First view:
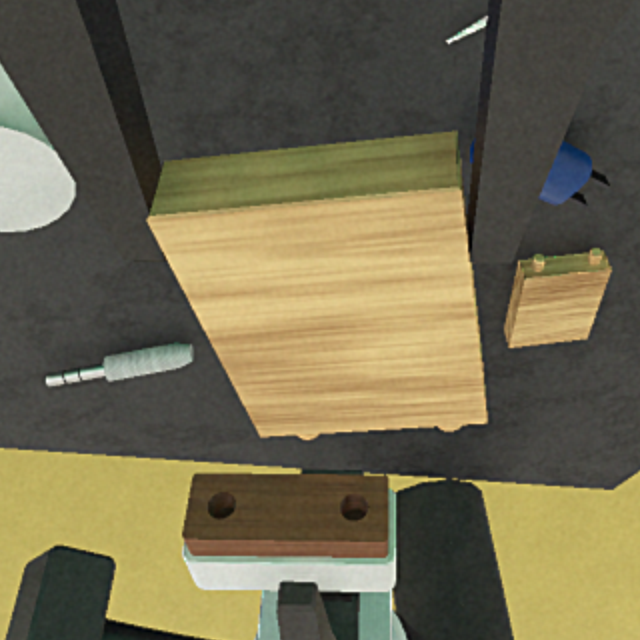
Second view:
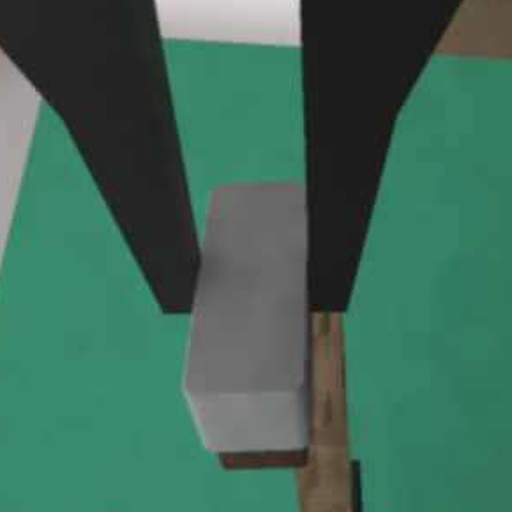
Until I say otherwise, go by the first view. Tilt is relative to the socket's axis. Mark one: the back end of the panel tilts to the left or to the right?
left
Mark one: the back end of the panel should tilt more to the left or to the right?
right
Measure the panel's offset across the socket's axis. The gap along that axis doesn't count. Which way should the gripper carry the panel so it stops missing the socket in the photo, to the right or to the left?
It should carry it to the left.
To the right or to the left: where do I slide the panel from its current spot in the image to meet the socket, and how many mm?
To the left, 19.5 mm
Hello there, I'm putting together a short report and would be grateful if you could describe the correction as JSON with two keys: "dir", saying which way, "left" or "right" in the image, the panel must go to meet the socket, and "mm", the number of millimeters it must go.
{"dir": "left", "mm": 19.5}
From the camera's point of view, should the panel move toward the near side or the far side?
Toward the near side.
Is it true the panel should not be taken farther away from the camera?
Yes
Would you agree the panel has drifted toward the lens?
No
